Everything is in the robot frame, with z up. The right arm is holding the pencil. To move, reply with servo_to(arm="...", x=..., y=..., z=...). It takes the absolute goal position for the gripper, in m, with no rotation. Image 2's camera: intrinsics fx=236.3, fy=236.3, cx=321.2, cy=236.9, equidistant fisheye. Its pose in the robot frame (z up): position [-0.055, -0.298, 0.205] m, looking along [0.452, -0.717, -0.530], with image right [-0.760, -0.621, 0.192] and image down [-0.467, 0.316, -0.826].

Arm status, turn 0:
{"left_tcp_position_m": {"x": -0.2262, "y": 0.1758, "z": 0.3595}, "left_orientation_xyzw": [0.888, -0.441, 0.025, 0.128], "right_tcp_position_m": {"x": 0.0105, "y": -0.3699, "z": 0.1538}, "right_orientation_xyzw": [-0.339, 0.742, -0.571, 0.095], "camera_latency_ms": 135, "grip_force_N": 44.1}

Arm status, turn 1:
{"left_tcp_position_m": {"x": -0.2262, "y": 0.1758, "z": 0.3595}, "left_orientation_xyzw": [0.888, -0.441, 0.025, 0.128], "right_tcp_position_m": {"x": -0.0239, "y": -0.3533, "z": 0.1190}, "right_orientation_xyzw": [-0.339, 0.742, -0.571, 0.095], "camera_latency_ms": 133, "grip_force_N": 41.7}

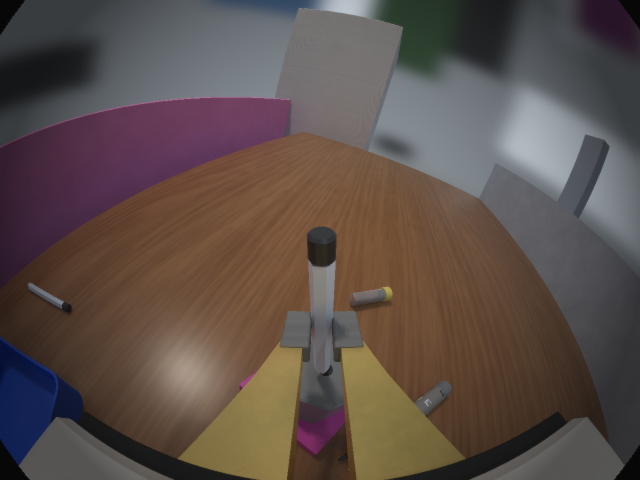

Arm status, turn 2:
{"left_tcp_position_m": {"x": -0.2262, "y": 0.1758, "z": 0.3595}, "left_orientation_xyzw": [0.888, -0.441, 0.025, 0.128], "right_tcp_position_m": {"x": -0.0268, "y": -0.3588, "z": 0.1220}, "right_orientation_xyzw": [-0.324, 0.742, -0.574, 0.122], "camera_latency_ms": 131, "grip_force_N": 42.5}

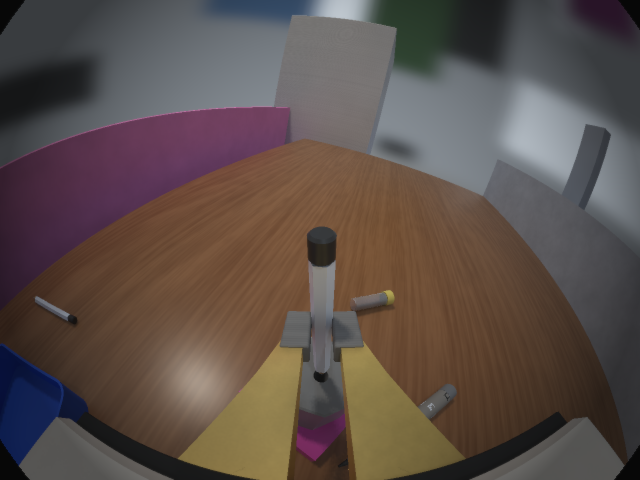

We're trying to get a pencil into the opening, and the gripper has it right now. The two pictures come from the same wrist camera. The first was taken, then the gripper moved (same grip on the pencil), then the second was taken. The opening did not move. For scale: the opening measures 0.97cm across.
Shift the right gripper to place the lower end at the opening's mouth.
servo_to(arm="right", x=-0.0269, y=-0.3587, z=0.1194)
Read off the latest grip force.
42.5 N
